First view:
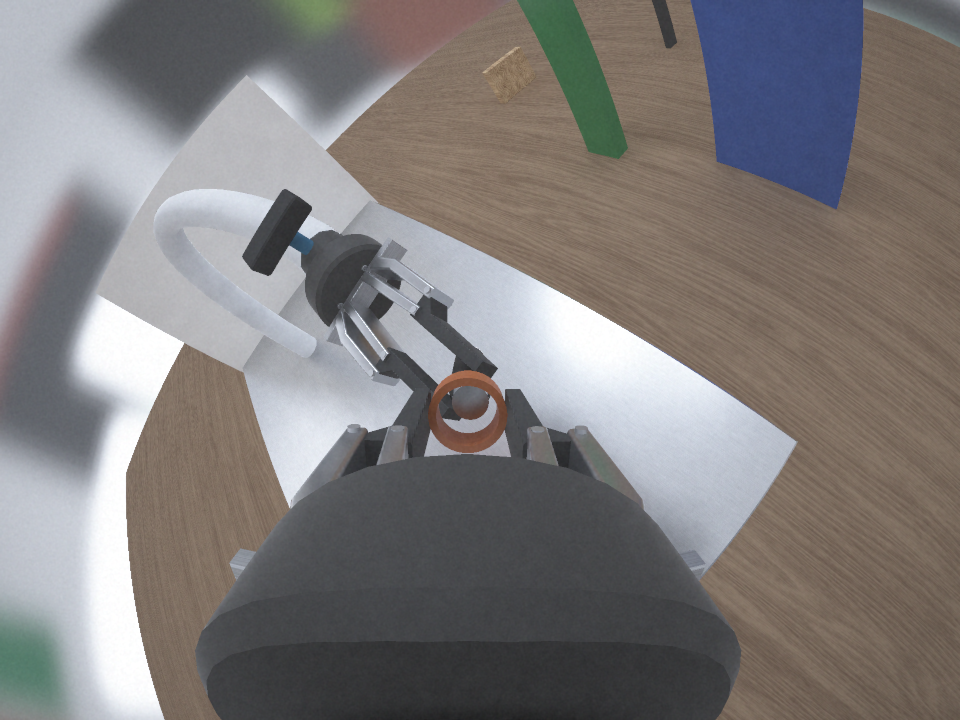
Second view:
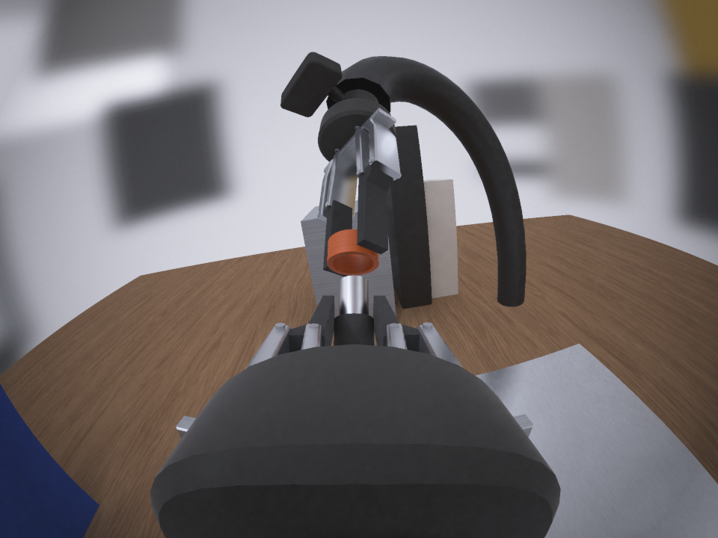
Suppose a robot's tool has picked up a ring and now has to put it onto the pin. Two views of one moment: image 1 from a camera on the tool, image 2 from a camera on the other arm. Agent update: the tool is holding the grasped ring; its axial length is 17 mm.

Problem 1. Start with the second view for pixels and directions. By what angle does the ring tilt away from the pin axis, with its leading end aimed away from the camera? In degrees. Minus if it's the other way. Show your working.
Leading end at (353, 264)
10 mm back along its center line: (353, 252)
If it were straight, that would be at (353, 252)
The difference has a component of 0.0 px nearer to the camera
At about 0.72 px/mm, that's 0.0 / 0.72 = 0.0 mm
Its tail end leans asin(0.0 / 10) = 0° that way
Answer: 0

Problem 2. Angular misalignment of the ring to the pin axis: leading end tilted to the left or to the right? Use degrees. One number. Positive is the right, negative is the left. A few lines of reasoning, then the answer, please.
Leading end at (353, 264)
10 mm back along its center line: (353, 252)
If it were straight, that would be at (353, 252)
The difference has a component of 0.0 px to the left
At about 1.42 px/mm, that's 0.0 / 1.42 = 0.0 mm
Its tail end leans asin(0.0 / 10) = 0° that way
Answer: 0

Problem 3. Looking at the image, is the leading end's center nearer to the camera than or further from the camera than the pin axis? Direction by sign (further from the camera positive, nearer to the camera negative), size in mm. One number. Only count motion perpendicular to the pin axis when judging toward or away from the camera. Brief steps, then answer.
The second view: leading end at (353, 264), pin at (353, 281)
The first view: leading end at (467, 406), pin at (470, 402)
Let g be the gap along the axis, d the offset away from the second view's camera, and s the offset to the right in the second view
s ≈ -0.5 mm
In the second view it looks 11.7 mm out along the axis: 0.91 g - 0.41 d = 11.7
In the first view it looks -1.3 mm across the axis (right is positive): 0.81 d - 0.59 s = -1.3
Solving: g = 12.0 mm, d = -2.0 mm
Answer: -2.0
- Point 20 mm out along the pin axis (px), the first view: (470, 414)
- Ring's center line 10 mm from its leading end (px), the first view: (467, 412)
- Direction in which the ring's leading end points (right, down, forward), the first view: [-0.03, -0.16, 0.99]
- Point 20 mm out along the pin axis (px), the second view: (353, 255)
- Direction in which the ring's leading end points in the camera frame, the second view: [0.01, 0.89, -0.45]
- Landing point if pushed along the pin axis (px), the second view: (353, 280)
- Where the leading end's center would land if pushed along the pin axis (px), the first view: (467, 399)

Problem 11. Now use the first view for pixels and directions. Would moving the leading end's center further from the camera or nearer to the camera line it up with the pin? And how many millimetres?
1.6 mm further

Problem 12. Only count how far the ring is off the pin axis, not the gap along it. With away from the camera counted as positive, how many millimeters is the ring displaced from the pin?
-1.6 mm
